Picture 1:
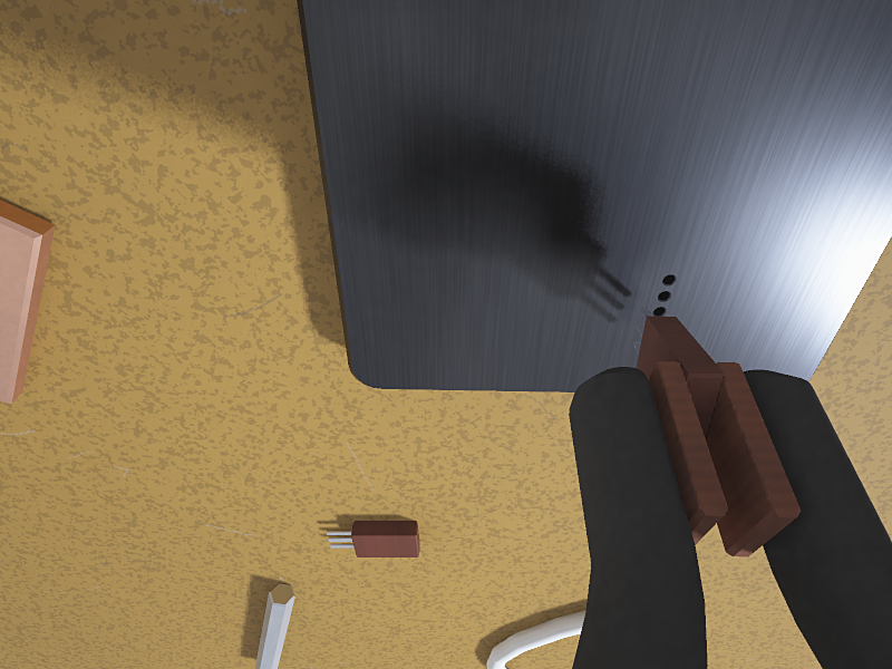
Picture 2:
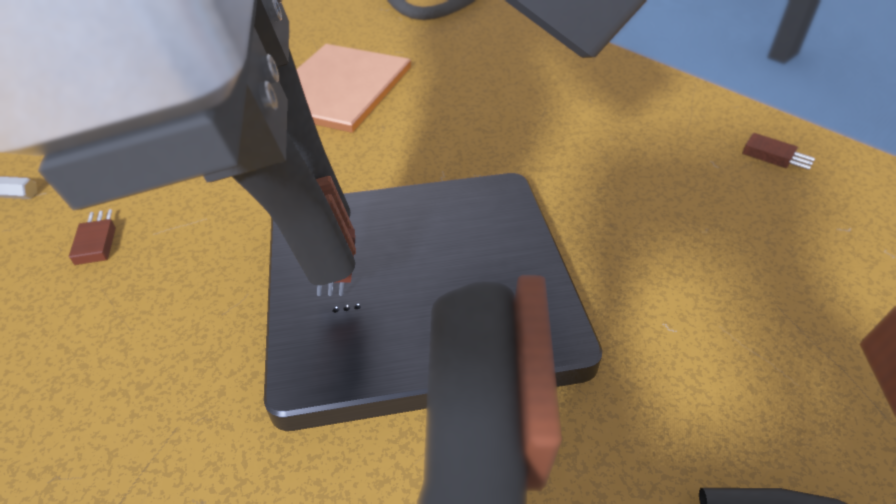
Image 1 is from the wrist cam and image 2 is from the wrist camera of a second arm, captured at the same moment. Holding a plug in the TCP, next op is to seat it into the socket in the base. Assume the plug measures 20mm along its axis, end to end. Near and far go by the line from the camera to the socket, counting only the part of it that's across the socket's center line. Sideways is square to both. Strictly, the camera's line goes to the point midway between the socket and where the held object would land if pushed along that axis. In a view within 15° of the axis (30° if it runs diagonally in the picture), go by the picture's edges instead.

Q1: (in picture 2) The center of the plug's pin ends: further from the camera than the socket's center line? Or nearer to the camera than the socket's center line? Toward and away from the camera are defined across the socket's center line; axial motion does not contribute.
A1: further
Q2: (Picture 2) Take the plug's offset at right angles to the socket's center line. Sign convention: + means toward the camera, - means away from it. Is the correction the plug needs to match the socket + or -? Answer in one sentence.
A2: The correction is +.
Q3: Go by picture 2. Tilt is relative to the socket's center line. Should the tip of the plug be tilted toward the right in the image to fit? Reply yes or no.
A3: yes
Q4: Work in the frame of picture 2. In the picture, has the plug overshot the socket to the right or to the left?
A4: It has overshot to the left.
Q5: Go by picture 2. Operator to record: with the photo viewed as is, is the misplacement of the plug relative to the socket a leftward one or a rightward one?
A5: Leftward
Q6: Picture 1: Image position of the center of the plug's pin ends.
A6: (640, 327)
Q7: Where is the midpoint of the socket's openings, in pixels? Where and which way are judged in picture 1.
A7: (664, 296)
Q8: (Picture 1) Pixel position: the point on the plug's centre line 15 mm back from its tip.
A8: (681, 387)
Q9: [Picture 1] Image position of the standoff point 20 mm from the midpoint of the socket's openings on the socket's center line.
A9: (721, 405)
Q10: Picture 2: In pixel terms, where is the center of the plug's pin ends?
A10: (330, 294)
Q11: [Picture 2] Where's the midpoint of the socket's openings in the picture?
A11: (346, 308)
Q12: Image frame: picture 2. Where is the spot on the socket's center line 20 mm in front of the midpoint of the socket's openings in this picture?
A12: (334, 247)
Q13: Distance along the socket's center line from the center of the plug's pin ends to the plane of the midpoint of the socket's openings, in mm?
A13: 2.3 mm
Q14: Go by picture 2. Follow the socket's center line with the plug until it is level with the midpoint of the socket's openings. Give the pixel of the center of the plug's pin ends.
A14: (331, 300)
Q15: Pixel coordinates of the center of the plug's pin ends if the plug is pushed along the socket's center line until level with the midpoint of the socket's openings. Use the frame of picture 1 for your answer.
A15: (635, 316)
